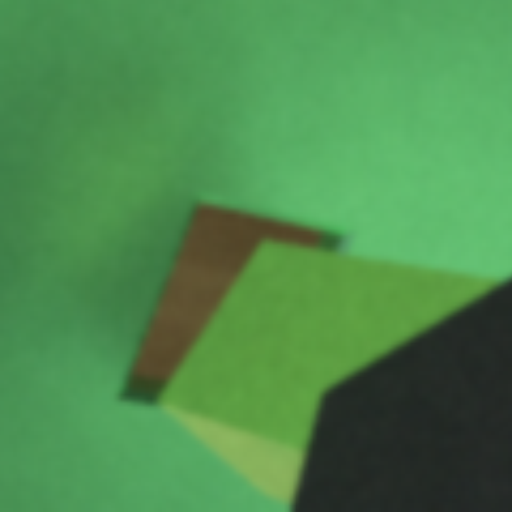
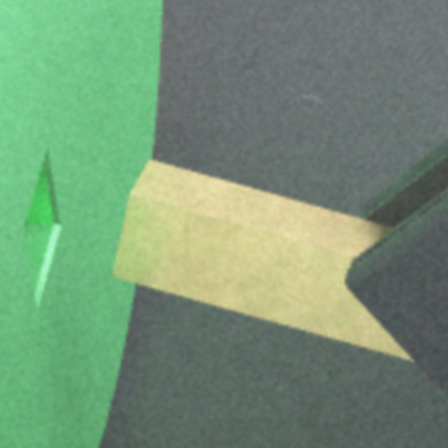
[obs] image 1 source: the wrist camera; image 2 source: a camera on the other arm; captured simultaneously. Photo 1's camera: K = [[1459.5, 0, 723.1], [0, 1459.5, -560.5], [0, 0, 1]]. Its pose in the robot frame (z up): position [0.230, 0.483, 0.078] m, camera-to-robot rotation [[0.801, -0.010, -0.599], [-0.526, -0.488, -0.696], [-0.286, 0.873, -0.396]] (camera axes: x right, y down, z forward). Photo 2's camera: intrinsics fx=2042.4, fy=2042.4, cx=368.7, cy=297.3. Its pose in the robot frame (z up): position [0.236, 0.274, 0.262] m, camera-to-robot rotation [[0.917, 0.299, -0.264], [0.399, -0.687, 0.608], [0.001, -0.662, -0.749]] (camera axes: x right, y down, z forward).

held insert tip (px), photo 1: [264, 365]
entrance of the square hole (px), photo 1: [242, 310]
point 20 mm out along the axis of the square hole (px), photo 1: [361, 416]
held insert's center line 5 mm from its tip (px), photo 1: [306, 376]
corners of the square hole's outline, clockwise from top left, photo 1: [202, 203], [346, 236], [282, 415], [128, 391]
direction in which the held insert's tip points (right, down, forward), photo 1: [-0.71, 0.27, 0.64]
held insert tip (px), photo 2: [130, 217]
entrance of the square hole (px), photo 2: [42, 227]
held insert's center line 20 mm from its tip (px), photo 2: [307, 266]
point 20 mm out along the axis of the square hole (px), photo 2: [224, 241]
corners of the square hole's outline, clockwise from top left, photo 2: [47, 153], [59, 225], [37, 301], [24, 229]
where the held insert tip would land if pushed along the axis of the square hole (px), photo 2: [45, 210]
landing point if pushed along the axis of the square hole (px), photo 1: [214, 317]
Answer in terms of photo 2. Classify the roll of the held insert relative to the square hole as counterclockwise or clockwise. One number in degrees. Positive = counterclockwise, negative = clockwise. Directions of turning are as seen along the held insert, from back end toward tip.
-23
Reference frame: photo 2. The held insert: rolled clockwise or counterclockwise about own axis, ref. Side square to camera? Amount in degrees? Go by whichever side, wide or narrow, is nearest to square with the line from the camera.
counterclockwise, 26°
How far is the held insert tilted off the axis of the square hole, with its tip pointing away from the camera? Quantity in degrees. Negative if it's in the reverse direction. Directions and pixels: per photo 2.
-4
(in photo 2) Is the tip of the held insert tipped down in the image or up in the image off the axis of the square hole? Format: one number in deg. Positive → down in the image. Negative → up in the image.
-11
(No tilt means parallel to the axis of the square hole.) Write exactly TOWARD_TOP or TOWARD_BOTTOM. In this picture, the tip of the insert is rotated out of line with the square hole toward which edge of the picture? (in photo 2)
TOWARD_TOP
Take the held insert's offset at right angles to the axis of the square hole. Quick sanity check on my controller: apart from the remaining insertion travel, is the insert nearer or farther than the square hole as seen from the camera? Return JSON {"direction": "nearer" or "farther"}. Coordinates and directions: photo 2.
{"direction": "farther"}
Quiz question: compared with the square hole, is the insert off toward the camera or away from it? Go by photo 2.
Away from it
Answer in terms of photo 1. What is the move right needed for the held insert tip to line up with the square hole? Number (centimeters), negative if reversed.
0.19
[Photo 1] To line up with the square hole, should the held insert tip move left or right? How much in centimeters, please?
right, 0.19 cm
